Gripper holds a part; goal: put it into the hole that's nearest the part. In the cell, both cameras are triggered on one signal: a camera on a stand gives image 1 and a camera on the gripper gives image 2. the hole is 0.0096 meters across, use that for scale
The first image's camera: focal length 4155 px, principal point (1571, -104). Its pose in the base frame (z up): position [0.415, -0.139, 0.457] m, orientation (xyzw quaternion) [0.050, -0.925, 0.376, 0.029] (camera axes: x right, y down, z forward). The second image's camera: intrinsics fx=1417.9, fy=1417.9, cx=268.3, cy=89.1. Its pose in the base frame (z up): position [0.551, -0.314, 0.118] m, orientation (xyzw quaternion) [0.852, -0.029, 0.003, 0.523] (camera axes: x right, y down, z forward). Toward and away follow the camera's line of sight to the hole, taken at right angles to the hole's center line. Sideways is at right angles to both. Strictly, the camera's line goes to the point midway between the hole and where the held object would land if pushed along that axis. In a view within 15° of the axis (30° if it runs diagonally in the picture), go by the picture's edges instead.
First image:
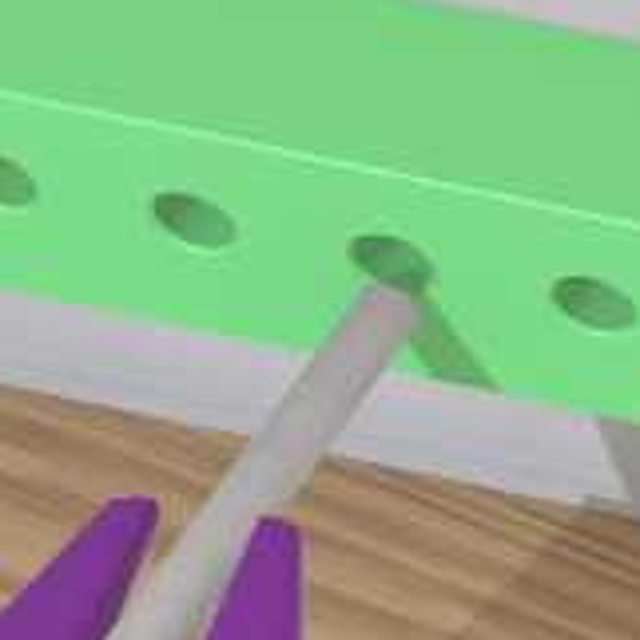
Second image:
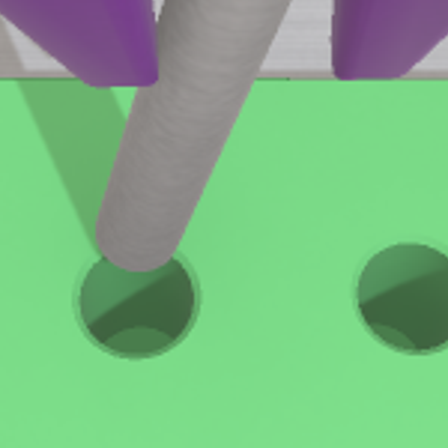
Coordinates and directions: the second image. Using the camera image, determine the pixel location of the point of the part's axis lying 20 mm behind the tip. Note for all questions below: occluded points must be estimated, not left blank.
(175, 131)

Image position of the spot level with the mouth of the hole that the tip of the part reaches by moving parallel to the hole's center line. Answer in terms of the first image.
(396, 294)

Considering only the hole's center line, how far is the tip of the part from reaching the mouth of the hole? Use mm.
1.7 mm

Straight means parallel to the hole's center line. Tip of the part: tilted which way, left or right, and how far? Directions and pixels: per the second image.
9° to the left

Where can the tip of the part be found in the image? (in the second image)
(137, 231)

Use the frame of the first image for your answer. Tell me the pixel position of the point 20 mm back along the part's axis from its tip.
(296, 435)

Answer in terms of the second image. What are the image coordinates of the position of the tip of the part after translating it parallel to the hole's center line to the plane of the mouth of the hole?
(138, 238)

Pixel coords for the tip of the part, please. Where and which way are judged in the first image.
(391, 305)

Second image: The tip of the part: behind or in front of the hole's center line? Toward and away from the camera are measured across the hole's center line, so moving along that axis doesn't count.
behind

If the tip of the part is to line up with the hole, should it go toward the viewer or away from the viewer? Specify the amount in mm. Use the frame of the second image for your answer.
toward, 5.2 mm

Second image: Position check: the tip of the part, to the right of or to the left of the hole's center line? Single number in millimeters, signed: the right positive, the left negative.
0.3

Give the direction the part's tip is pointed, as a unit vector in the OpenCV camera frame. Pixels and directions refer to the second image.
[-0.22, 0.45, 0.87]

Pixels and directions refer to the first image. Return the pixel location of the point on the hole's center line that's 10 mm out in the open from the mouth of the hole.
(357, 333)

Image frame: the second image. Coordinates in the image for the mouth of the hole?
(136, 296)

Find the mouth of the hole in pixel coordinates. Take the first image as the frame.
(392, 265)
